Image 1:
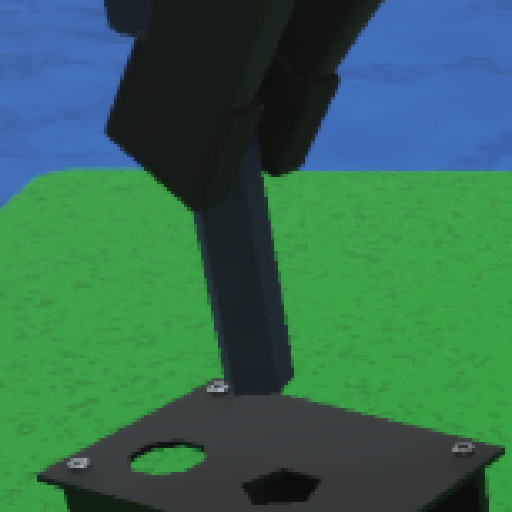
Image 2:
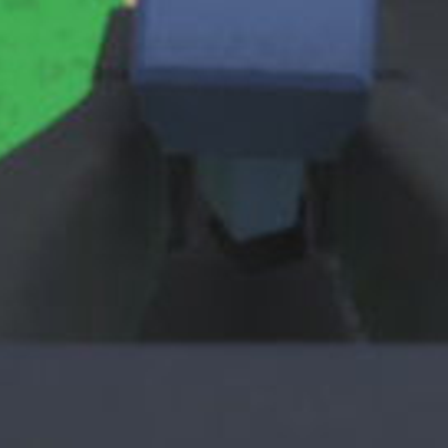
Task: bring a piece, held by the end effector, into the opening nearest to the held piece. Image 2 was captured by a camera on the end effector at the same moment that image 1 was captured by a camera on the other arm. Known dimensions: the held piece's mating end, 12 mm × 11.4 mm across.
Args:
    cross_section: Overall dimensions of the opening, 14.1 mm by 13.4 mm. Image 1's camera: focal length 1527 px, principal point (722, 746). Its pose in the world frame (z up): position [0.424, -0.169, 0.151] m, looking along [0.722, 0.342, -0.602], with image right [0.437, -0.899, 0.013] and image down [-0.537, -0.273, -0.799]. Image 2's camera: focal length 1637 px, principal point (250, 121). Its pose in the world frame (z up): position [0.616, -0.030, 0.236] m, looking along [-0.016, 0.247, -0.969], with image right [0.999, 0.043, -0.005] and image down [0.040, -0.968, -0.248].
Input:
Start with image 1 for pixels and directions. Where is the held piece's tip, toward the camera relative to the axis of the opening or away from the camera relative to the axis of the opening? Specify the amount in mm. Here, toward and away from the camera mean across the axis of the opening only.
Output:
0.5 mm toward

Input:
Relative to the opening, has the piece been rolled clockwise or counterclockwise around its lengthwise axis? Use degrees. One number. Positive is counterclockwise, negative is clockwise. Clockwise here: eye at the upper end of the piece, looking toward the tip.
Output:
0.0
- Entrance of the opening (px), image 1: (281, 487)
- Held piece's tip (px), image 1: (259, 382)
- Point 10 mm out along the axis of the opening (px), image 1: (272, 436)
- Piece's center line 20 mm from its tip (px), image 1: (239, 268)
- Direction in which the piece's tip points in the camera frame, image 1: [-0.02, 0.80, 0.60]
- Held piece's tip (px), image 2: (254, 193)
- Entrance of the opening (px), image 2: (260, 225)
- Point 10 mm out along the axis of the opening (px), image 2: (260, 211)
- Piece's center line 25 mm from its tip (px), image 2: (254, 145)
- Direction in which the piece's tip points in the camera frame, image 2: [0.00, 0.25, 0.97]
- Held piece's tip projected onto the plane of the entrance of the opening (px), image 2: (254, 224)
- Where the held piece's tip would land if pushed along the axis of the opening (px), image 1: (278, 489)
